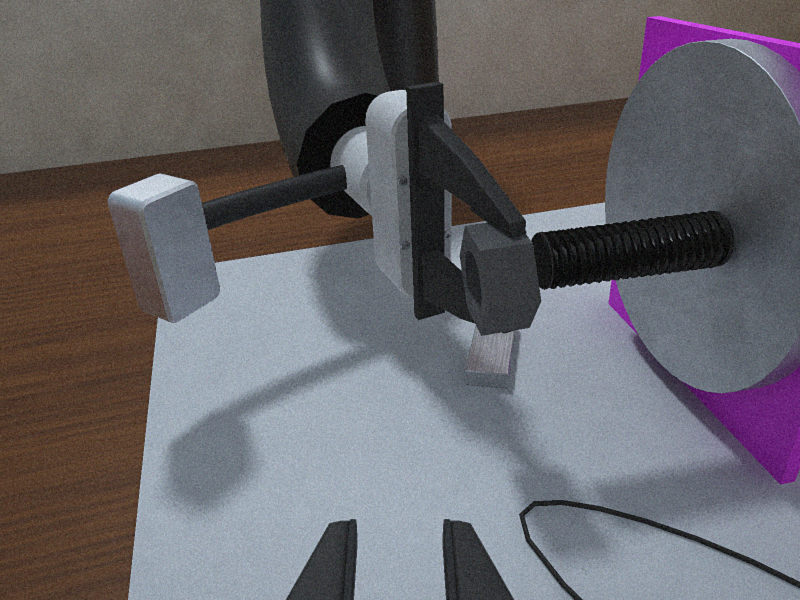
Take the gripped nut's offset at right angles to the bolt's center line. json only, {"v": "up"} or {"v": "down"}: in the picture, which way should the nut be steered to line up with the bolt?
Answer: {"v": "up"}

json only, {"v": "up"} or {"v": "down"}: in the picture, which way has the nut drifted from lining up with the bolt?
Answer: {"v": "down"}

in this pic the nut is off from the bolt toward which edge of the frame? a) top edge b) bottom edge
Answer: b

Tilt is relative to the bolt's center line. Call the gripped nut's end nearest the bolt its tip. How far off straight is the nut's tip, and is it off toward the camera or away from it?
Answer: 2°, toward the camera

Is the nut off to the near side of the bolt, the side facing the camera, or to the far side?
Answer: far

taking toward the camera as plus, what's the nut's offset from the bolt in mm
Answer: -2.2 mm

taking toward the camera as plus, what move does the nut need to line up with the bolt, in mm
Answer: +2.2 mm
